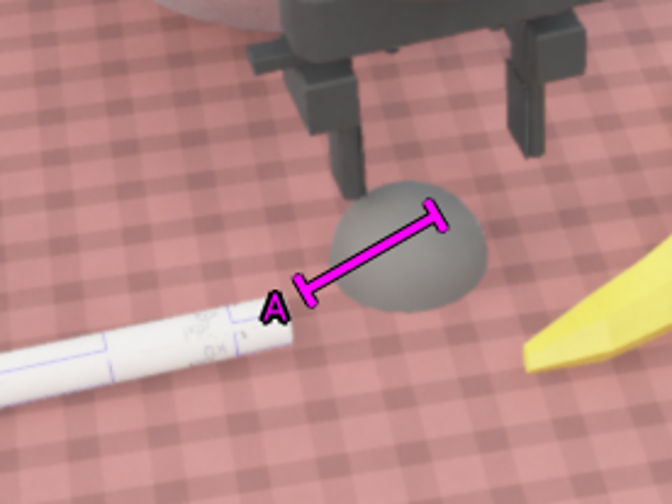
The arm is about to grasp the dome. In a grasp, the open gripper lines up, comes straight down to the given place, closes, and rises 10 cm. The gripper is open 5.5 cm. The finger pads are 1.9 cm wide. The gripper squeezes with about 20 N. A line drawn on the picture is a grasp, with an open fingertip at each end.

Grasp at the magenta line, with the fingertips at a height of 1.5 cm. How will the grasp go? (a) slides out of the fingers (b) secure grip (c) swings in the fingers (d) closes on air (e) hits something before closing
e
